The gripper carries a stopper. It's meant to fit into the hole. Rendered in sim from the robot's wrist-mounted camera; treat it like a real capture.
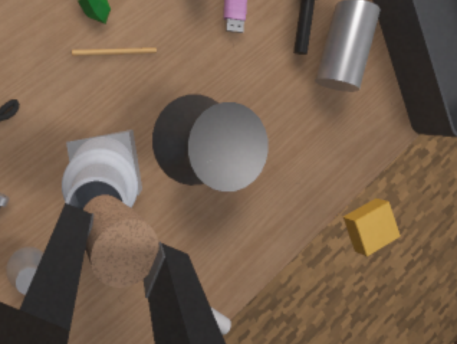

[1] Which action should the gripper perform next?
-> Swing the stopper's back end 18° to the left and 5° toward the viewer, pivoting on its leading end. Shift the stopper 3.5 mm to the left. Then slide it straight in.
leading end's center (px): [102, 216]
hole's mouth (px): [96, 208]
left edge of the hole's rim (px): [68, 204]
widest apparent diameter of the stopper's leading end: 46 px
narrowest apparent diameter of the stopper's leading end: 40 px
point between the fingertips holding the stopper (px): [118, 246]
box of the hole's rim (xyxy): [68, 180, 123, 235]
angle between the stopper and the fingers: 19°
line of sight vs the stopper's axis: 29°
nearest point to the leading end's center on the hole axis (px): [95, 215]
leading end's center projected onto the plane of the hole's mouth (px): [103, 209]
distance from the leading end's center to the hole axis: 3.5 mm
